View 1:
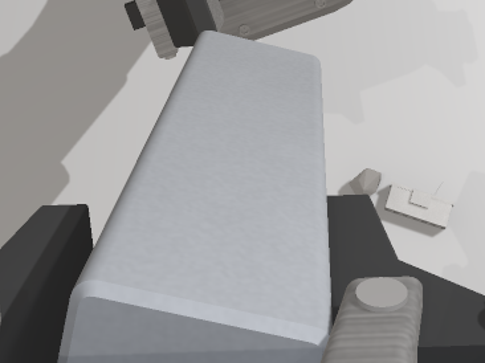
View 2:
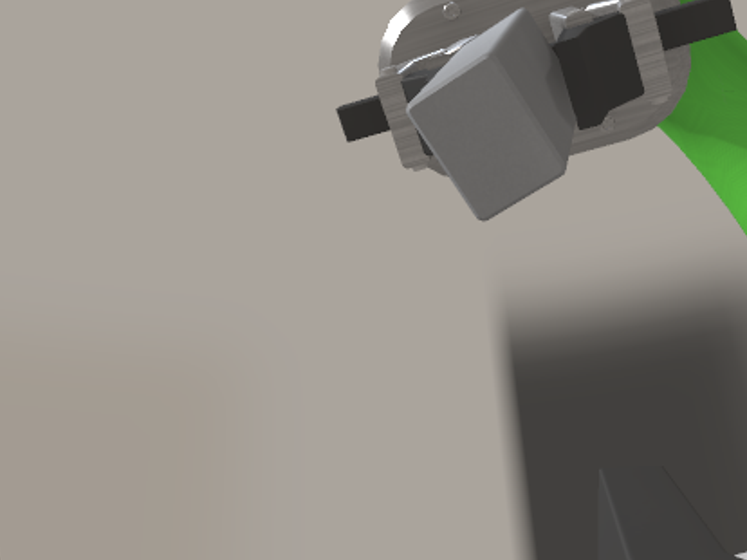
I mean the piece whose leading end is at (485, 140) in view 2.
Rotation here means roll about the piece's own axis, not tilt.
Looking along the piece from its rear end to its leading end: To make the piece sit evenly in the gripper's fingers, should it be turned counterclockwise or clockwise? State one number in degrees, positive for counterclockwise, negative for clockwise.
16

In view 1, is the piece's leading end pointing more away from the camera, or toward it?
Away

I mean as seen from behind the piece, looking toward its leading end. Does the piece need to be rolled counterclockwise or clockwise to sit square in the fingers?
Counterclockwise

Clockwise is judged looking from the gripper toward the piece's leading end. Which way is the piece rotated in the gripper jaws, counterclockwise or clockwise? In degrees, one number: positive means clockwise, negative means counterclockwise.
16

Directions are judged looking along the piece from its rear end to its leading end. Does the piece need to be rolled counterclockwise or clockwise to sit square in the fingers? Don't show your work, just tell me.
Counterclockwise
